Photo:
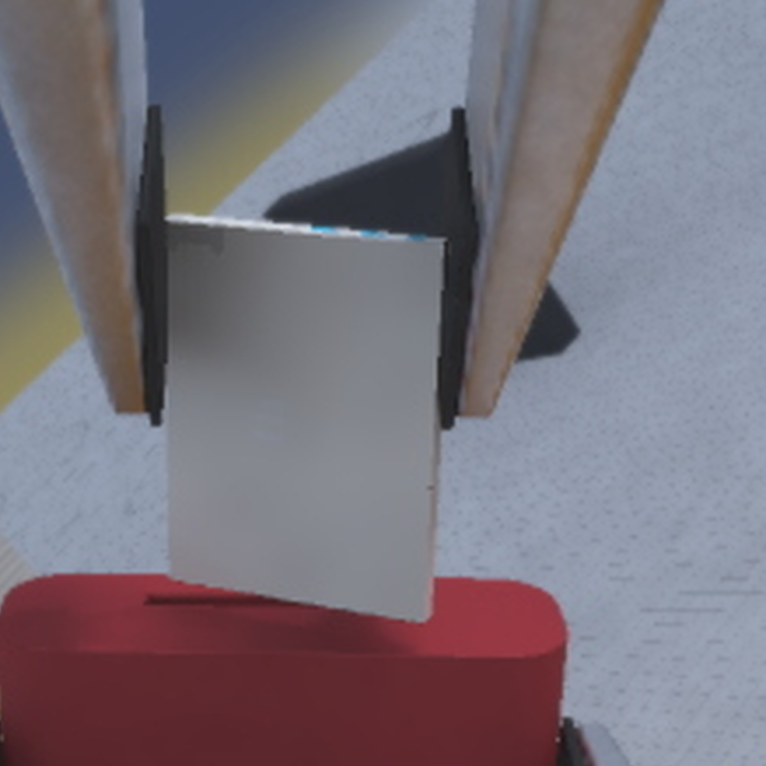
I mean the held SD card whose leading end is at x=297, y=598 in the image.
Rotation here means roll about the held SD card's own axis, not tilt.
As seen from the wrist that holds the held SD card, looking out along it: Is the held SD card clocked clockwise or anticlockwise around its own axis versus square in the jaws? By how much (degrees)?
Clockwise, 22°
